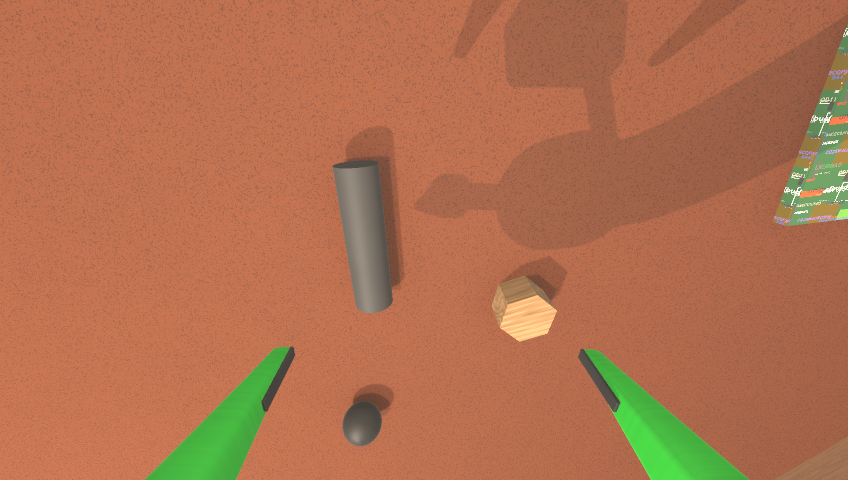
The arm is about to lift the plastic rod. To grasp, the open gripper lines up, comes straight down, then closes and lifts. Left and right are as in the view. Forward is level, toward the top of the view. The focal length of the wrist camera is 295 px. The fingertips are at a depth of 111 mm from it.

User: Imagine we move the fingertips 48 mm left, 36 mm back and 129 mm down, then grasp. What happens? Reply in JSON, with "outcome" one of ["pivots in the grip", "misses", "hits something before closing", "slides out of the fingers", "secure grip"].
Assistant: {"outcome": "secure grip"}

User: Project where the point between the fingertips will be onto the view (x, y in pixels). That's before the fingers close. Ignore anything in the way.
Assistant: (368, 268)

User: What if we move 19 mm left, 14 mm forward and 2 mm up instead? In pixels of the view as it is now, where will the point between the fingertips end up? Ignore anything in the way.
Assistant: (387, 325)

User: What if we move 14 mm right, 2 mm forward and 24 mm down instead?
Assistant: (466, 308)

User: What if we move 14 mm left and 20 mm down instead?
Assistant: (403, 317)
